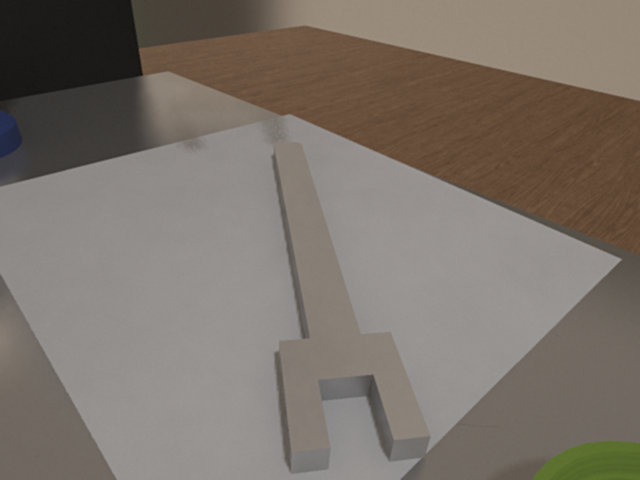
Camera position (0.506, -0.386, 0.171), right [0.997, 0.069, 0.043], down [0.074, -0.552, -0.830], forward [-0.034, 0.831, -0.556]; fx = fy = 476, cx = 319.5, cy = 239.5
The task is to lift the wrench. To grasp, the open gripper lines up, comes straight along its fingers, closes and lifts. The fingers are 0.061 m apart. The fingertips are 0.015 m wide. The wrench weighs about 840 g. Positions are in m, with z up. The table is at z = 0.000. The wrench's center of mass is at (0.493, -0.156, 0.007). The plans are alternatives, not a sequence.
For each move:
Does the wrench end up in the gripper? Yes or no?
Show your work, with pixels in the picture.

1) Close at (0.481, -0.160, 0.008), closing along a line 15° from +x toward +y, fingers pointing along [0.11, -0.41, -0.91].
Open fingertips: (238, 259) and (342, 251)
Their height above the table: 0.008 m
Way in: clear.
The fingers overlap it by 0.009 m from their tips.
Width at the pads: 0.023 m
Once gripped, the pads press on it head-on.
Weight: about 840 g
Center of mass: (312, 254)
The pads can hold that.
Answer: Yes

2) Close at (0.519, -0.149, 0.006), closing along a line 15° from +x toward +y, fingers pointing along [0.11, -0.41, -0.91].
Open fingertips: (306, 256) and (403, 248)
Their height above the table: 0.006 m
Way in: a finger hits the wrench at (298, 235).
Answer: No
